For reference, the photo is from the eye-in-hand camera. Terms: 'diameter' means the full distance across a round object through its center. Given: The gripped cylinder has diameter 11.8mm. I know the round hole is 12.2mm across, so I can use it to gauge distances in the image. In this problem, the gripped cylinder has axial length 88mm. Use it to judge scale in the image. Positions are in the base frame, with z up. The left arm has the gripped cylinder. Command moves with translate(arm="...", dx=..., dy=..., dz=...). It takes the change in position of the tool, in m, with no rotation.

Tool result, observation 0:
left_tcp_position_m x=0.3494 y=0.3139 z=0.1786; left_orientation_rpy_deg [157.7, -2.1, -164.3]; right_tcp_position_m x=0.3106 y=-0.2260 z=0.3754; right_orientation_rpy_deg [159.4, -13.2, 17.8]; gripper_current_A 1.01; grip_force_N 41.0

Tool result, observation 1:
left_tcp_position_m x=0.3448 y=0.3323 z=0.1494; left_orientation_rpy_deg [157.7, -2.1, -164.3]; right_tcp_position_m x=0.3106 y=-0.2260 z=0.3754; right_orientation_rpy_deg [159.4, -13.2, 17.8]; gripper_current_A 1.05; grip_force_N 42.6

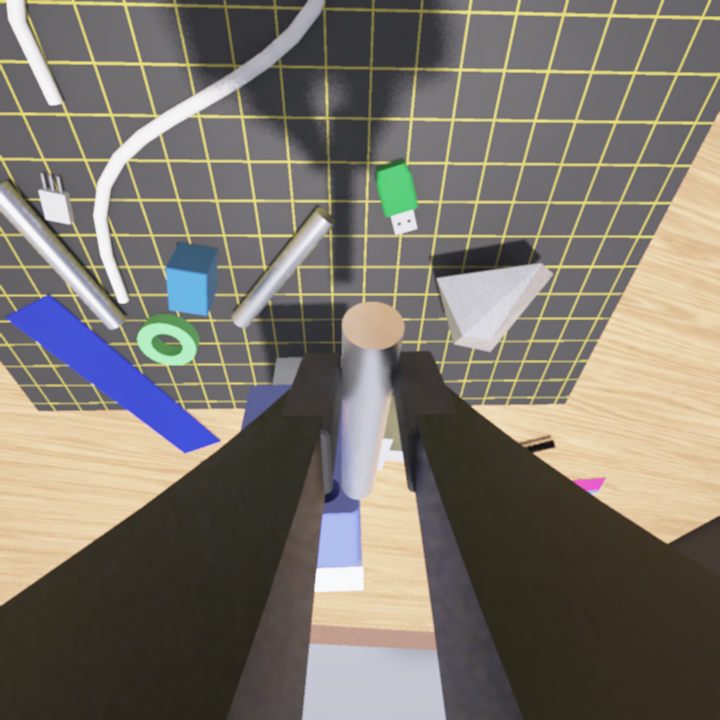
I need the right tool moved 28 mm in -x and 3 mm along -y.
translate(arm="right", dx=-0.0280, dy=-0.0030, dz=0.0000)

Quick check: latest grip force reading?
42.6 N

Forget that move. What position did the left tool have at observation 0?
x=0.3494 y=0.3139 z=0.1786
